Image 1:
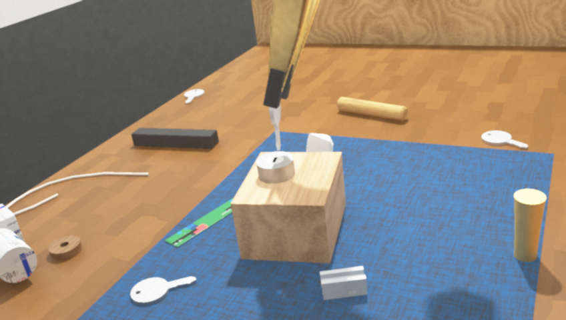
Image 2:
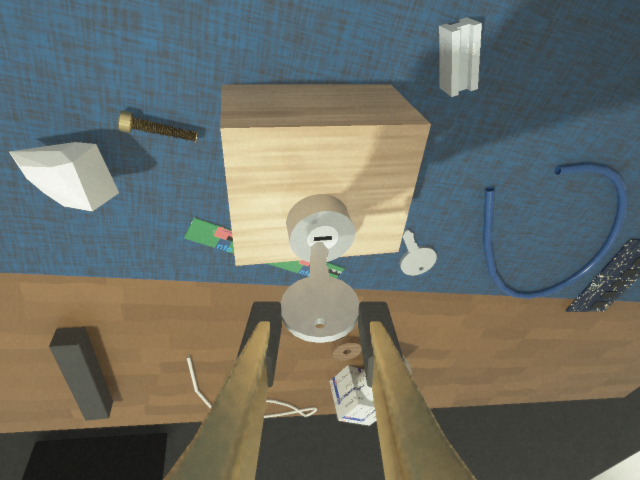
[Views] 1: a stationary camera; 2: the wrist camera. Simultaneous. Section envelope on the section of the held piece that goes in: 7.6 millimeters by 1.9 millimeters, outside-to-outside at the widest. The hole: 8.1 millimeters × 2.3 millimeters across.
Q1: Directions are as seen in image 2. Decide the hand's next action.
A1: Swing the held piece's rear end 11° right and 3° away from the camera, pivoting on its tip. Turn it 3° clockwise, as seen from its rear end. Move the held piece 2 mm right and 4 mm away from the camera. Then push it straight in.
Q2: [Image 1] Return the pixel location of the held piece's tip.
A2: (278, 150)
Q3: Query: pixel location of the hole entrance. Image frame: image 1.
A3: (274, 159)
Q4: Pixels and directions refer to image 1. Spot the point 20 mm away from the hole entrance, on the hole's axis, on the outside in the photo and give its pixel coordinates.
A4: (271, 136)
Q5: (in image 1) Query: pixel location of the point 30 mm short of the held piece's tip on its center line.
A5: (275, 111)
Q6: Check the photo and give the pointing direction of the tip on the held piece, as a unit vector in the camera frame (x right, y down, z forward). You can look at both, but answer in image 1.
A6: [0.08, 0.96, 0.27]
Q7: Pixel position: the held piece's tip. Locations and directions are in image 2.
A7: (319, 243)
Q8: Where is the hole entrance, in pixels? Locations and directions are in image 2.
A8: (322, 238)
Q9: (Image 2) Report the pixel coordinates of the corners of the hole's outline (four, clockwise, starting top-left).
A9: (313, 237), (332, 235), (331, 239), (313, 241)
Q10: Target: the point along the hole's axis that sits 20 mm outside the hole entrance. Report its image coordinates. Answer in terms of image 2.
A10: (332, 270)
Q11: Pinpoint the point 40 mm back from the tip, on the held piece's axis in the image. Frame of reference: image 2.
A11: (319, 322)
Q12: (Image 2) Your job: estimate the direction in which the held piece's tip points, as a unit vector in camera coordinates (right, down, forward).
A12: [0.00, -0.64, 0.77]
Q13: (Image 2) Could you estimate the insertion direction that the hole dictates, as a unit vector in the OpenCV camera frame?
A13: [-0.19, -0.63, 0.75]
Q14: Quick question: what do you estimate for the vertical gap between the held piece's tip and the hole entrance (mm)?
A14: 7 mm
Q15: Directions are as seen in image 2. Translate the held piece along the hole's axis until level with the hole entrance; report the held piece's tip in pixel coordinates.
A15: (316, 232)
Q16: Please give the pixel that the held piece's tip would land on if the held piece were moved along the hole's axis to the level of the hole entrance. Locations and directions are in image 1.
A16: (279, 158)
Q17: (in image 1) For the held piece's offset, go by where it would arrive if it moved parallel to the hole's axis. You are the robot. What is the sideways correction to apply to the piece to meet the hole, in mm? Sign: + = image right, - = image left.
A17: -4 mm
